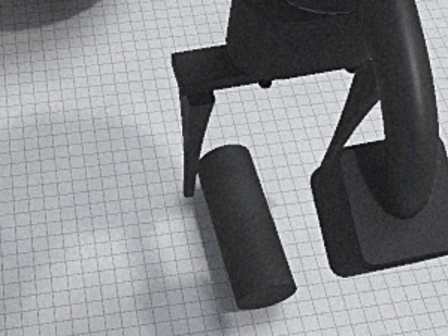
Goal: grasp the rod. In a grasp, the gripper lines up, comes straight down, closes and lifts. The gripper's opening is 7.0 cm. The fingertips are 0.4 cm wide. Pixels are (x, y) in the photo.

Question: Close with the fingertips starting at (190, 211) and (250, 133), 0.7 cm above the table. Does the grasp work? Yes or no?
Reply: No
